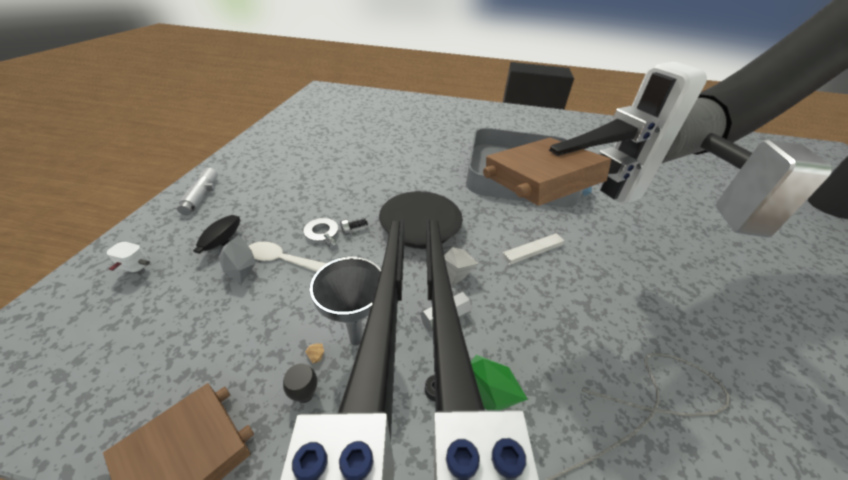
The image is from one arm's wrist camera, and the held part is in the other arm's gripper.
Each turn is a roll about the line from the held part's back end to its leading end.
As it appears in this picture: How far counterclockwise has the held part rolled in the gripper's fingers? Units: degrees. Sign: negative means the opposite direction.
10.6
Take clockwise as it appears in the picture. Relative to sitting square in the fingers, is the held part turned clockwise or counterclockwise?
Counterclockwise
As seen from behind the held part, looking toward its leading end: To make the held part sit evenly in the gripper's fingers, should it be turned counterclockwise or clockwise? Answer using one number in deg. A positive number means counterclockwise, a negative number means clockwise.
10.6
